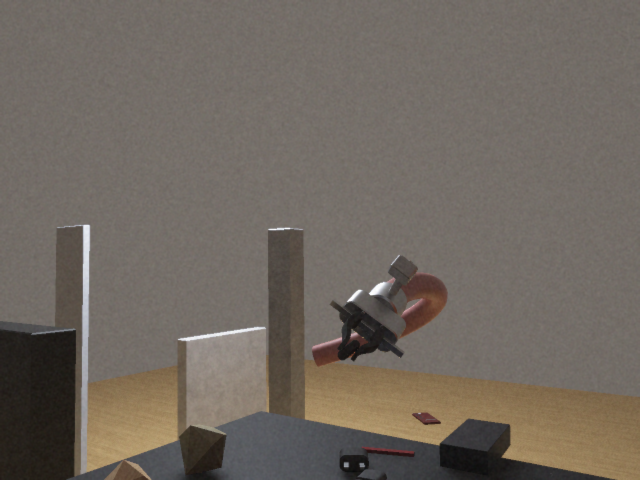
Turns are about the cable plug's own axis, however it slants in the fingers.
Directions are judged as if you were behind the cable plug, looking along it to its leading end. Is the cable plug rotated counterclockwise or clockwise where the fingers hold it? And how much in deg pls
Counterclockwise, 15°
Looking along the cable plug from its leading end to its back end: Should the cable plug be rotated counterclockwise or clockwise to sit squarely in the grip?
Counterclockwise
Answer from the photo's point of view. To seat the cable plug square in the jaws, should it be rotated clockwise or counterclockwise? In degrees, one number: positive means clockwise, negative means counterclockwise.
-15
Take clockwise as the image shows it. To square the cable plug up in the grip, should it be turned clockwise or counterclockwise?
Counterclockwise
